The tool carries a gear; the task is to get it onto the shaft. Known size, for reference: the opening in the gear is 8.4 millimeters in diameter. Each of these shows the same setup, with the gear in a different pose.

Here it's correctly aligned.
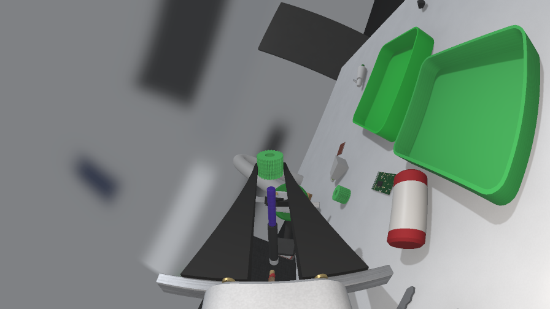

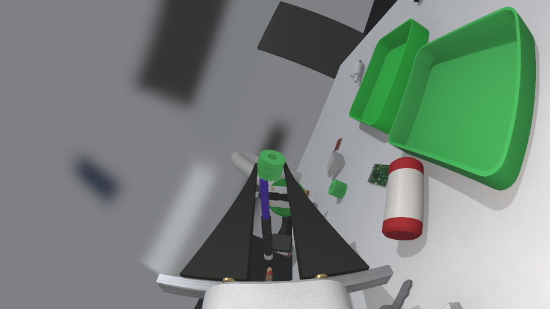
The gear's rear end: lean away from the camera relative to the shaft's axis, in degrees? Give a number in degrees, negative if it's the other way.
-10
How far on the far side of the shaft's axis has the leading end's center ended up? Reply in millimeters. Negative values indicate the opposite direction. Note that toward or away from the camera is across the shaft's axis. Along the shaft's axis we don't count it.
-0.8
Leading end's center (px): (268, 173)
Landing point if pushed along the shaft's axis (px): (268, 179)

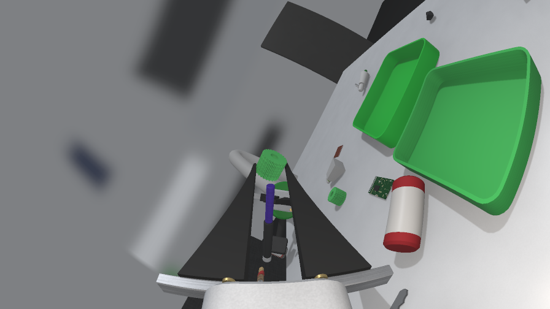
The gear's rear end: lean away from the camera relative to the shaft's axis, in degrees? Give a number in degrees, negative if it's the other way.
-2
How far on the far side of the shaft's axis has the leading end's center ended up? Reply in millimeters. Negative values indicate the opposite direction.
-1.8
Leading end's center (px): (266, 173)
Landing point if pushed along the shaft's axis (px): (266, 186)

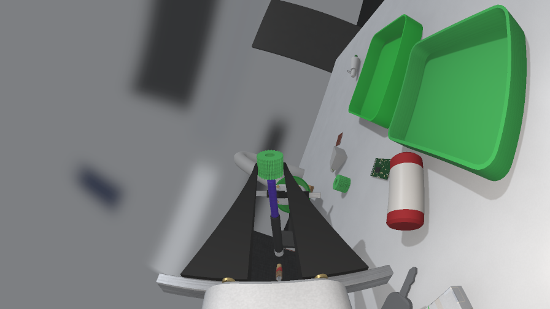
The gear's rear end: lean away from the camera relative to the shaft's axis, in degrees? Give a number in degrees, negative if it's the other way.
1
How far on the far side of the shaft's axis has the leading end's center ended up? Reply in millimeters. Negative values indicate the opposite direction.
-8.3
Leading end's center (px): (270, 173)
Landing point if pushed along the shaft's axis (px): (271, 184)

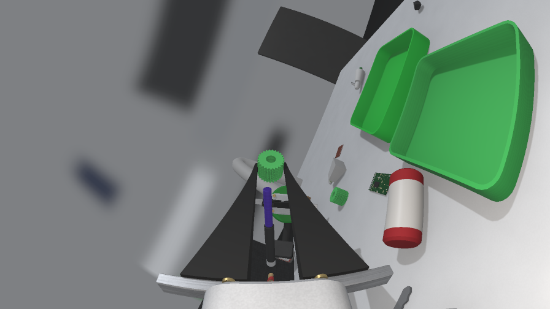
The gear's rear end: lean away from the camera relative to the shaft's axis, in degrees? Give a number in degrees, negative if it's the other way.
-24
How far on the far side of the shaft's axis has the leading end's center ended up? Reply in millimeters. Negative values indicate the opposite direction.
2.1
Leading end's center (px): (270, 172)
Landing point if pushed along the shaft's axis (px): (270, 187)

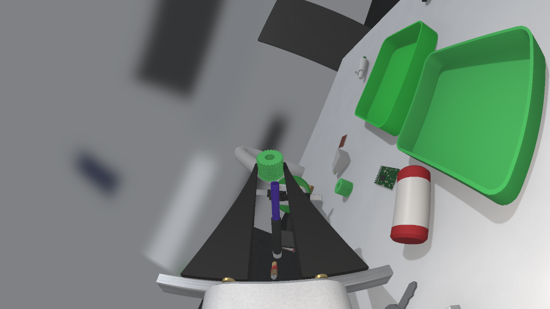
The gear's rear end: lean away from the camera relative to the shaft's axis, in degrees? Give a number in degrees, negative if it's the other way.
-10
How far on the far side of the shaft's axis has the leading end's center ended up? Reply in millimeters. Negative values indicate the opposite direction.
-0.3
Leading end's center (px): (271, 173)
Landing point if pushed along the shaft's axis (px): (271, 183)

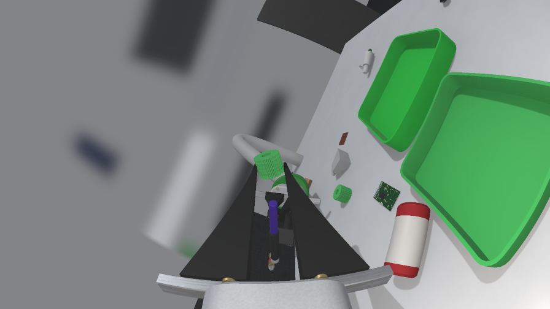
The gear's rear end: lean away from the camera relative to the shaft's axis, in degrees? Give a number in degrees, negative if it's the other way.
15
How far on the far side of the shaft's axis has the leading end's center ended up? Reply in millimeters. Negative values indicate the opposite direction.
12.6
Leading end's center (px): (272, 173)
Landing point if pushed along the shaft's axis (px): (273, 193)

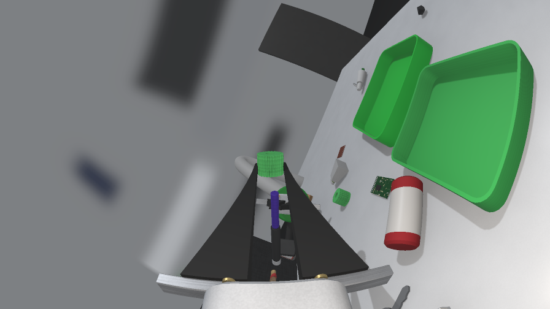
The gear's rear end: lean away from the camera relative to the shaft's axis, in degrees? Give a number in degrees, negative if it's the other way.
13
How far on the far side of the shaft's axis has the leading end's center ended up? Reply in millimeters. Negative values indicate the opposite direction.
-7.1
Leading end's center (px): (270, 173)
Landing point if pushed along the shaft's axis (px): (271, 197)
